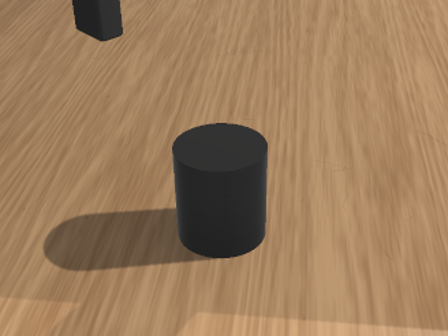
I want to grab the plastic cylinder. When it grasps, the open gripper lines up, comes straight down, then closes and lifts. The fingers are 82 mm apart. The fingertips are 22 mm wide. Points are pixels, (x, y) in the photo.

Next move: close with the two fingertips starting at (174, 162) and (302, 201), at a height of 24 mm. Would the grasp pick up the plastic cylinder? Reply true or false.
true
